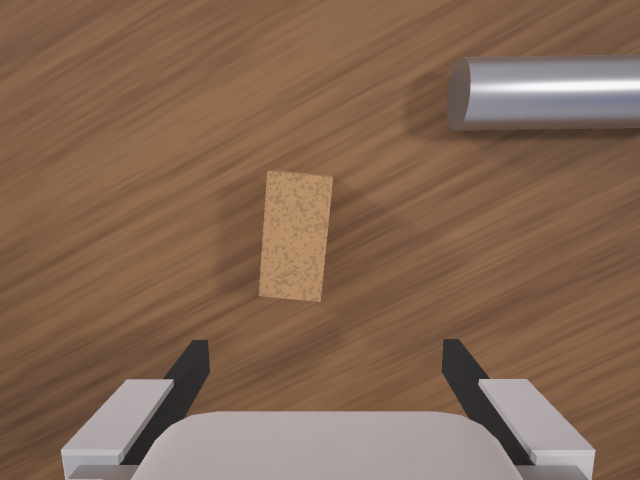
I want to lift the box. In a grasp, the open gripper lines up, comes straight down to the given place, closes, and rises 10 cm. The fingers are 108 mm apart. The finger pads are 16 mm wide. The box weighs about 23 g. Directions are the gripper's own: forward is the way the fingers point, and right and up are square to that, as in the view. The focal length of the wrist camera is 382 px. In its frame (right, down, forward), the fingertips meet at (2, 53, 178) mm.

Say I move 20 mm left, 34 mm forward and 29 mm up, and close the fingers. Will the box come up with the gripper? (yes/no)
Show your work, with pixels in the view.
Open fingertips: (188, 274) and (388, 273)
Their height above the table: 31 mm
Way in: clear.
The fingers overlap it by 15 mm from their tips.
Width at the pads: 33 mm
Once gripped, the pads press on it head-on.
Weight: about 23 g
Center of mass: (297, 231), 24 mm horizontally from the middle of where it's gripped
The pads can hold that.
Answer: yes

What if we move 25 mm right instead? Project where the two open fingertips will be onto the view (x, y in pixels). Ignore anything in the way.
(262, 353) and (495, 353)
